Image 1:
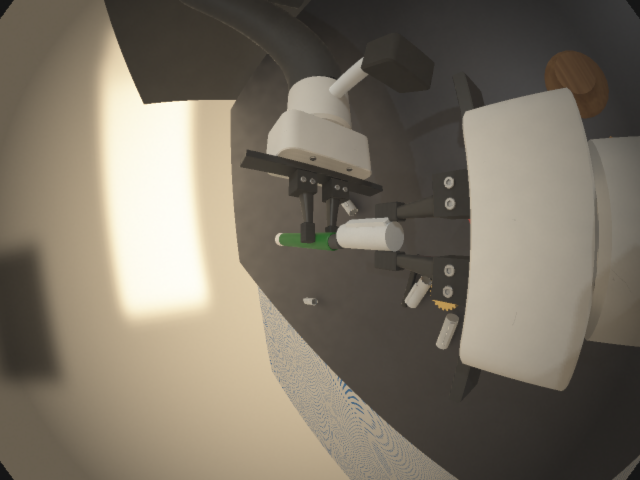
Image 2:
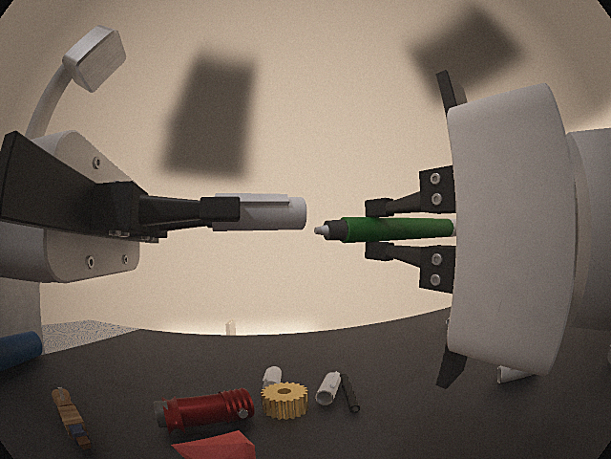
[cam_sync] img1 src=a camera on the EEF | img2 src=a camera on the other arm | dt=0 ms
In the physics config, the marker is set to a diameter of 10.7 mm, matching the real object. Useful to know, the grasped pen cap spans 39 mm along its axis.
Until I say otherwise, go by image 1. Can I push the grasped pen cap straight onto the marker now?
No. Shift the grasped pen cap 4 mm toward the bottom of the picture and 8 mm away from the viewer. Then push it straight on.
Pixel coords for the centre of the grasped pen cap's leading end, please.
(345, 235)
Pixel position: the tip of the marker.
(347, 242)
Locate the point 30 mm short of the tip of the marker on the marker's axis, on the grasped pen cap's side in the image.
(380, 243)
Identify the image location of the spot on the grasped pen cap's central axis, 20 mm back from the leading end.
(368, 236)
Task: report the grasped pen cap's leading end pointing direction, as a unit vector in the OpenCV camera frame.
[-0.53, -0.02, 0.85]
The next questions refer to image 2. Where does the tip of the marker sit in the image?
(315, 230)
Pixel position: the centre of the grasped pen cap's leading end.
(301, 213)
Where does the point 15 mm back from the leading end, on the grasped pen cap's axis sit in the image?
(268, 213)
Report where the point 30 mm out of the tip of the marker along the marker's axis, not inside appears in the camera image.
(251, 231)
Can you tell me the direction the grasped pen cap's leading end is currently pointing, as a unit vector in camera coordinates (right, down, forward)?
[0.94, -0.02, 0.33]
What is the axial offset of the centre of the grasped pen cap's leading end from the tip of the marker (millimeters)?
8 mm
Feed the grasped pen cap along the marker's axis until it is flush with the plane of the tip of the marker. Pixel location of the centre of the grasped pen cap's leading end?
(317, 213)
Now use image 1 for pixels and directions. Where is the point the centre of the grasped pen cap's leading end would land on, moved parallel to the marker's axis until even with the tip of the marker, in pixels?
(338, 235)
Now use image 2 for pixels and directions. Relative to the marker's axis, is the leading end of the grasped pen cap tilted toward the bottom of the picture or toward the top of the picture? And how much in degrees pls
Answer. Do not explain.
0°
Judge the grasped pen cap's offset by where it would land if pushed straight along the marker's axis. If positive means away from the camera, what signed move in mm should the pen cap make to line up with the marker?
+3 mm
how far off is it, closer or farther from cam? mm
closer, 3 mm
